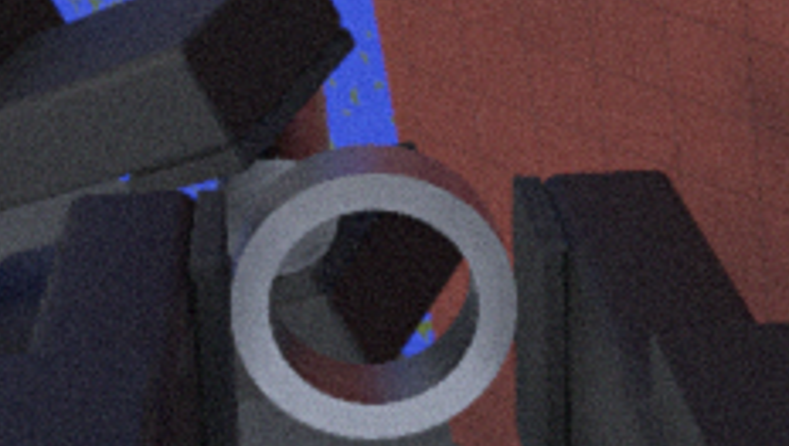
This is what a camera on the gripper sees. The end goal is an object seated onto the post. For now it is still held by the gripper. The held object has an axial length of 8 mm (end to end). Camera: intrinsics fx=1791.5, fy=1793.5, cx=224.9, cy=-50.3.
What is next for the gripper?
Shift the object 8 mm left. Then push it straight on.
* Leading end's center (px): [368, 272]
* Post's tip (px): [275, 217]
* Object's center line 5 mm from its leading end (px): [371, 295]
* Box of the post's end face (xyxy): [214, 159, 337, 274]
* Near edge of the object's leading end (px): [359, 143]
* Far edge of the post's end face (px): [280, 274]
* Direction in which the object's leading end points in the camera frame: [0.02, -0.24, 0.97]
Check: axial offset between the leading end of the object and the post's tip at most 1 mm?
No
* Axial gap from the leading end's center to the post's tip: 10 mm
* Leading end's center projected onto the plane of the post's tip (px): [363, 230]
